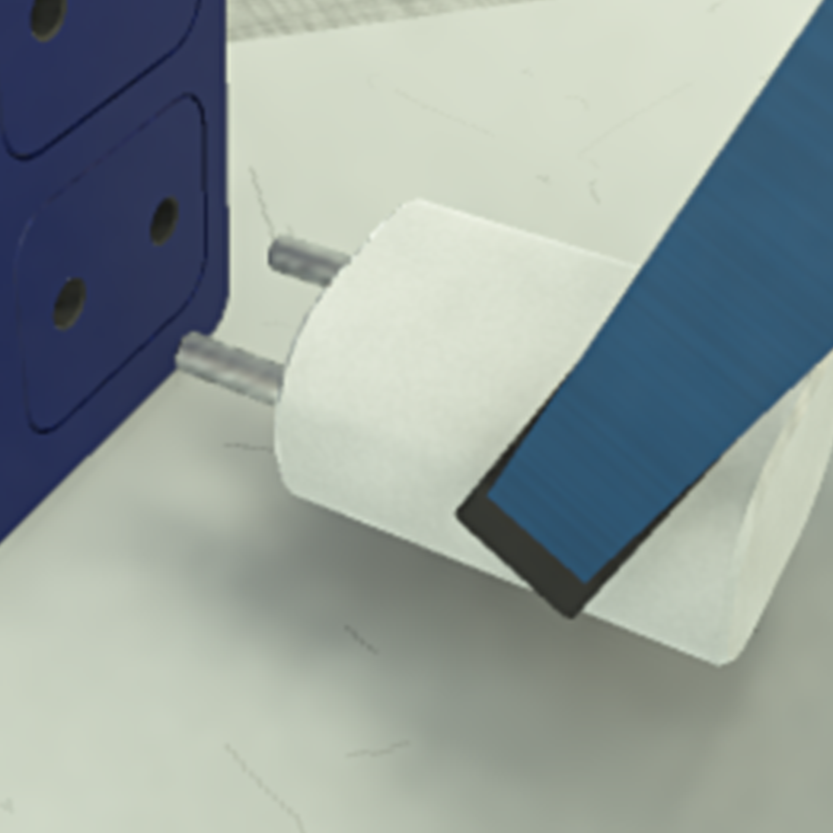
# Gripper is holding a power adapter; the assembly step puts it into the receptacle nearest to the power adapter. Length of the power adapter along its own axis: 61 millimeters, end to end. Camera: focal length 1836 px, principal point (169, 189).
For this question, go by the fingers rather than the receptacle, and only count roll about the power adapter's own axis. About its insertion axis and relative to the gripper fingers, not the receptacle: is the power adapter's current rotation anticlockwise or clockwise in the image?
anticlockwise
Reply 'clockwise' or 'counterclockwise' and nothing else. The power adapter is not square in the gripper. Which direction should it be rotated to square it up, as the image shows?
clockwise
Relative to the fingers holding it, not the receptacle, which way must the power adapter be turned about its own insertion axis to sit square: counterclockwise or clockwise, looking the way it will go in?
Clockwise
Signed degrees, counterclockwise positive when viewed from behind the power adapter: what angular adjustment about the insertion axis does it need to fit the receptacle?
-5
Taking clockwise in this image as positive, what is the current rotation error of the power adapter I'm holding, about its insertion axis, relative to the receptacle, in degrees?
-5°
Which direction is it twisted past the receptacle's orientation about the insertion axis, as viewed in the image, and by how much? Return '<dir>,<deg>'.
counterclockwise,5
